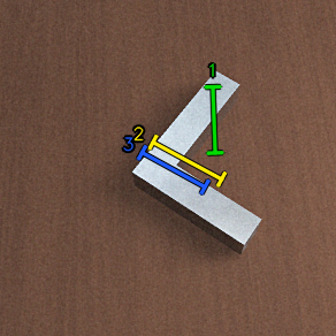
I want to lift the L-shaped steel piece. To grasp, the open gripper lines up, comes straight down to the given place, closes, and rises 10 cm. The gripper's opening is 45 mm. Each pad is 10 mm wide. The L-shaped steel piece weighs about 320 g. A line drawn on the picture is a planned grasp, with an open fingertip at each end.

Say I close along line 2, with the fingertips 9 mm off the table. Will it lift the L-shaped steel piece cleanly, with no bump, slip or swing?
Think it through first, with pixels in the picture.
Open fingertips: (152, 142) and (221, 179)
Way in: clear.
The fingers overlap it by 8 mm from their tips.
Width at the pads: 16 mm
Once gripped, the pads press on it head-on.
Weight: about 320 g
Center of mass: (195, 163), 14 mm horizontally from the middle of where it's gripped
The pads can hold that.
Answer: Yes.
